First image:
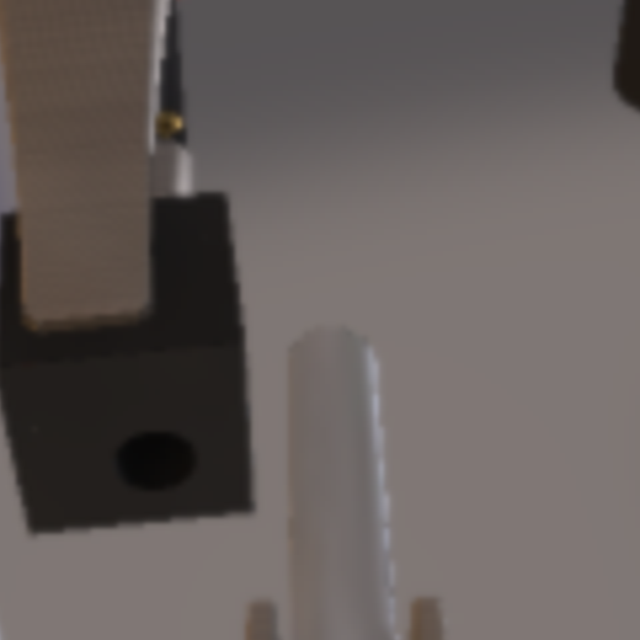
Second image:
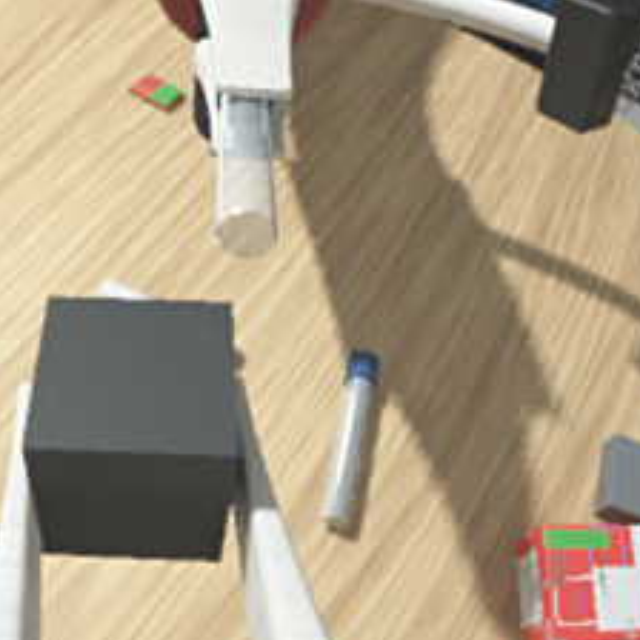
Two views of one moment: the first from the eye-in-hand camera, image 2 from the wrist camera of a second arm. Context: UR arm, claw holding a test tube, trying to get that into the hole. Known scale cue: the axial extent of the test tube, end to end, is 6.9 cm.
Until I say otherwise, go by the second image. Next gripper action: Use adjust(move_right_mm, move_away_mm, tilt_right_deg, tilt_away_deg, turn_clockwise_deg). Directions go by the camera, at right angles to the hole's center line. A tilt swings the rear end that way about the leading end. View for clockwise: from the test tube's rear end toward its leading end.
adjust(-21.4, 21.8, -3, -6, 0)
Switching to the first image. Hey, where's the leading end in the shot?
(330, 357)
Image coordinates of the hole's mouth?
(155, 461)
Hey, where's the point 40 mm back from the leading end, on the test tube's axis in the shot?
(342, 611)
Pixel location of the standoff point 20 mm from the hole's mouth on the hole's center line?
(163, 578)
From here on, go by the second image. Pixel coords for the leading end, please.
(246, 235)
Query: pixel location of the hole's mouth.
(120, 349)
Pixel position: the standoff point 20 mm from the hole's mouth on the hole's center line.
(126, 276)
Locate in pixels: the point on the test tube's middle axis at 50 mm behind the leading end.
(244, 114)
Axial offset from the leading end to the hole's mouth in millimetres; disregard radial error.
6 mm
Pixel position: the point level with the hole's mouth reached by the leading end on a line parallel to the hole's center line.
(248, 258)
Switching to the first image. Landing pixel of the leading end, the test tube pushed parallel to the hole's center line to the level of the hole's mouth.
(324, 324)
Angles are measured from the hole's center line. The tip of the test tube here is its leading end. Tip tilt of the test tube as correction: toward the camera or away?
As correction, the tip should be tilted 3.3° toward the camera.
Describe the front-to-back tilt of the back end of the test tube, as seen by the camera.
Leaning toward the camera
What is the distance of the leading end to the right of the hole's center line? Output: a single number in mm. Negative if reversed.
23
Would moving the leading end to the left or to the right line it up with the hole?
Left
